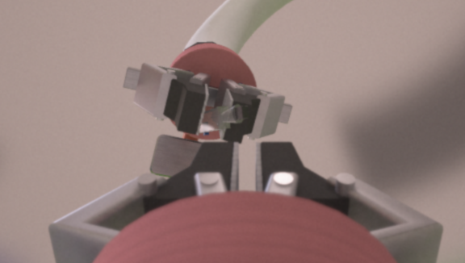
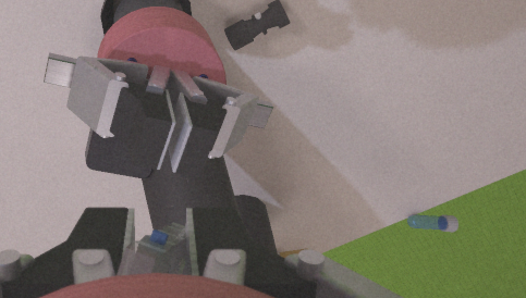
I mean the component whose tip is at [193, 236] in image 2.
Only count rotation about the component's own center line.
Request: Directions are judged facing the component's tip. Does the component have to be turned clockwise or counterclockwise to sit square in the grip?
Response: clockwise
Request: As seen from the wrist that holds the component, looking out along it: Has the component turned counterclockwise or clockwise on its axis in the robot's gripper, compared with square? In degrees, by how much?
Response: clockwise, 18 degrees
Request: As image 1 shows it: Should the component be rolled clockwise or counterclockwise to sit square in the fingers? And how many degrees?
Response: clockwise, 18 degrees
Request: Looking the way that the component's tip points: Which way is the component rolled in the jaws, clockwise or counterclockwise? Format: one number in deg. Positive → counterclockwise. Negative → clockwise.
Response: -18
